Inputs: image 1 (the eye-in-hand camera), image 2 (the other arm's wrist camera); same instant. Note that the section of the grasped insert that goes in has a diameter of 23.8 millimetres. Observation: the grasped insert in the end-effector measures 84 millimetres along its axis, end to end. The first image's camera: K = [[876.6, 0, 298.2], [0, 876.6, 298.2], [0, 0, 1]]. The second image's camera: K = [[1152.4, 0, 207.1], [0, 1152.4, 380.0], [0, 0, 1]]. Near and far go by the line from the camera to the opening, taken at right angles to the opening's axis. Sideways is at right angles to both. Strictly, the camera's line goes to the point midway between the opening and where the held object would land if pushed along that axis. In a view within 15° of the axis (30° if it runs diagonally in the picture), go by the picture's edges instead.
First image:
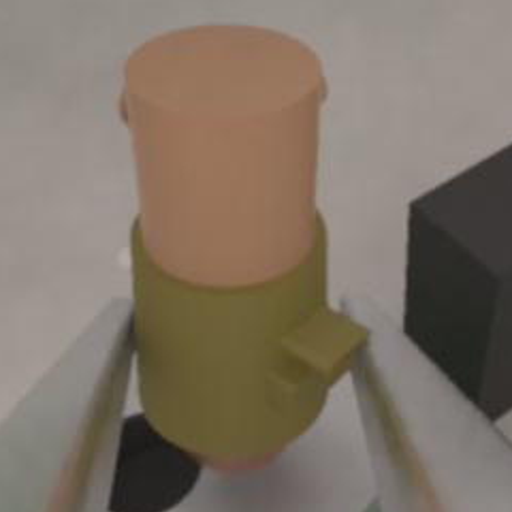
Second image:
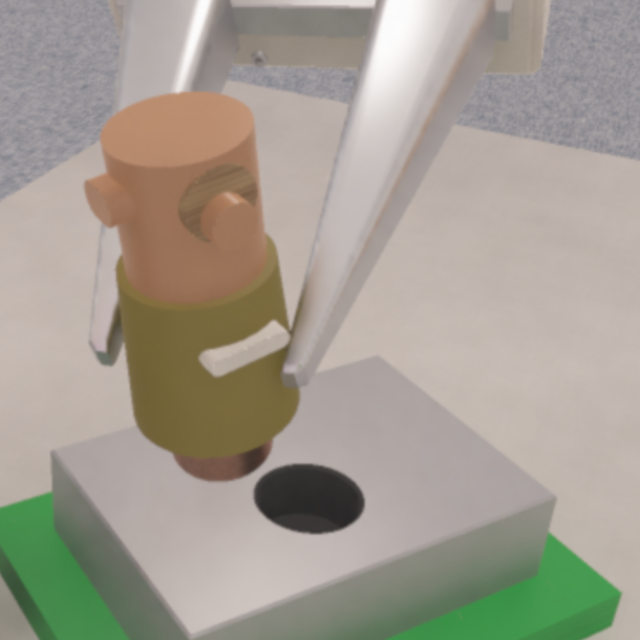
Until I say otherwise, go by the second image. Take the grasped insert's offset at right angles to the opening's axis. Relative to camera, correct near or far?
Near
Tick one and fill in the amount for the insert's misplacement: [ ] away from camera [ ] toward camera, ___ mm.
Away from camera, 4 mm
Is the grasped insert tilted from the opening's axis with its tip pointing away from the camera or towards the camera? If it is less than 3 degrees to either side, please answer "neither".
Away
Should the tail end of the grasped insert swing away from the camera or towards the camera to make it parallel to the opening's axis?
Away
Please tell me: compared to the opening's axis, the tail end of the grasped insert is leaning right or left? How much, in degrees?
Left, 8 degrees
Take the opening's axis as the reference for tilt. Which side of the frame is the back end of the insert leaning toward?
Left
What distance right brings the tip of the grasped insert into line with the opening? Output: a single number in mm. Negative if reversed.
21
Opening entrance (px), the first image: (144, 462)
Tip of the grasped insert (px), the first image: (235, 430)
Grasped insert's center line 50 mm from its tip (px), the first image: (229, 246)
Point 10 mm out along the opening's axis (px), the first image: (134, 440)
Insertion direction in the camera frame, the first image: [0.07, 0.62, 0.78]
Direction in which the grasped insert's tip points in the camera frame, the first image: [-0.03, 0.74, 0.67]
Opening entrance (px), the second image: (308, 497)
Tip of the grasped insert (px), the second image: (223, 447)
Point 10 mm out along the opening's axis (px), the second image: (312, 463)
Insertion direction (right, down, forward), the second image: [-0.03, 0.84, 0.55]
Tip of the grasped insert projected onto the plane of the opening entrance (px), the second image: (221, 478)
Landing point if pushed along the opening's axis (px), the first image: (241, 451)
